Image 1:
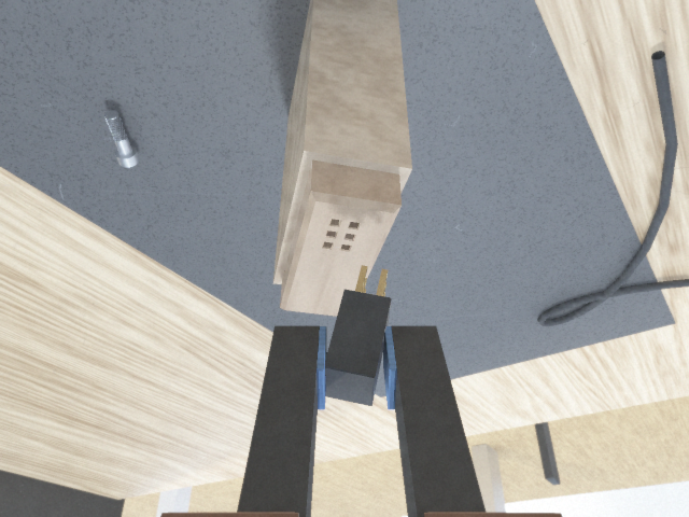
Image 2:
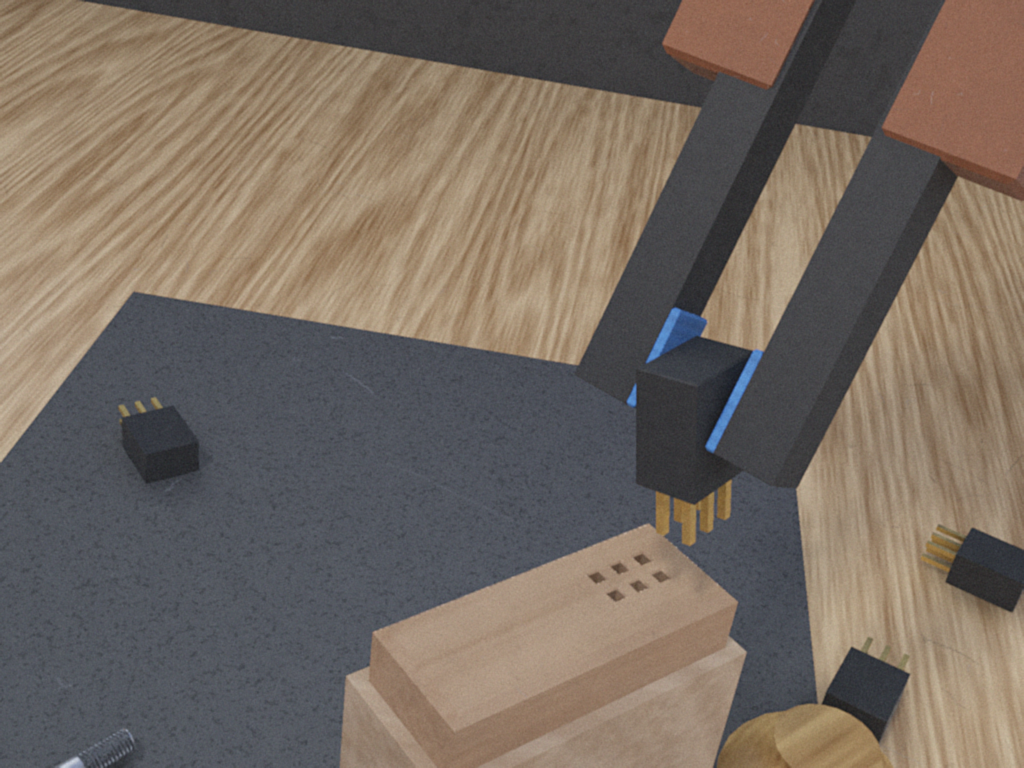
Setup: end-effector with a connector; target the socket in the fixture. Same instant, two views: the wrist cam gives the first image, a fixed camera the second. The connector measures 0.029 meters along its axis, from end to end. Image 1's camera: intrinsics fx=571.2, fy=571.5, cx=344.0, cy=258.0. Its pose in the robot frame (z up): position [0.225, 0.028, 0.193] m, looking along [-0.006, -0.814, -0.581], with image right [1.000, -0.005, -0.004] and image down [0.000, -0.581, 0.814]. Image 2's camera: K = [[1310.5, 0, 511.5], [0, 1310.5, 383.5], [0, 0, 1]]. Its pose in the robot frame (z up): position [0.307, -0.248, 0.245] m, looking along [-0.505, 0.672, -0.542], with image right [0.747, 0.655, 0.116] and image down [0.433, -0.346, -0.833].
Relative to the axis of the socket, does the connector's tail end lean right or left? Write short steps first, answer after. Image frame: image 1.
Tip at (373, 280)
20 mm back along its center line: (357, 350)
If it were straight, that would be at (375, 352)
The difference has a component of 18.4 px left
At about 4.3 px/mm, that's 18.4 / 4.3 = 4.3 mm
Its tail end leans asin(4.3 / 20) = 12° that way, so its tip points right
Answer: Left
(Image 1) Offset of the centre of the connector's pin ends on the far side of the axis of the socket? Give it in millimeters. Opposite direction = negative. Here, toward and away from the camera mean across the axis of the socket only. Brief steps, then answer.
Image 1: tip at (373, 280), socket at (340, 235)
Image 2: tip at (693, 524), socket at (629, 575)
Let g be the gap along the axis, d the offset away from image 1's camera, and s the offset to the right in image 1
s ≈ 8.5 mm
In image 1 it looks 11.3 mm out along the axis: 0.79 g + 0.61 d - 0.02 s = 11.3
In image 2 it looks 10.5 mm out along the axis: 0.77 g - 0.57 d - 0.3 s = 10.5
Solving: g = 15.8 mm, d = -1.6 mm
Answer: -1.6
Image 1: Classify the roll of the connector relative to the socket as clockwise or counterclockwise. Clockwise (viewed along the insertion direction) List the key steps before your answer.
Across its tip, its midline runs from (360, 278) to (386, 283)
Matched to the socket, that would run from (361, 276) to (386, 284)
So it's rolled about 13° counterclockwise
Answer: Counterclockwise
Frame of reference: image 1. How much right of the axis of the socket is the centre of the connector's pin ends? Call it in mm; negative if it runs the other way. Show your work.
Tip at (373, 280), socket at (340, 235)
Gap along the axis ≈ 15.8 mm
Pushed straight in, it lands at (372, 231)
Its miss has a component of 31.6 px right
Scale that way ≈ 3.7 px/mm
Offset = 31.6 / 3.7 = 8.5 mm
Answer: +8.5
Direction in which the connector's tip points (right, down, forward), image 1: [0.22, -0.79, 0.58]
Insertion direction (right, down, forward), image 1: [0.00, -0.81, 0.58]
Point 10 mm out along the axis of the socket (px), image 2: (639, 531)
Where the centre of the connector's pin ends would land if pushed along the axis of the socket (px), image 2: (675, 596)
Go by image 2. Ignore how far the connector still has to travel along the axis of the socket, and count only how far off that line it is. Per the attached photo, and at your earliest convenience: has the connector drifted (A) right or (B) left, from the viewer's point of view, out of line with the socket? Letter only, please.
A
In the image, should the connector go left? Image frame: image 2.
Yes
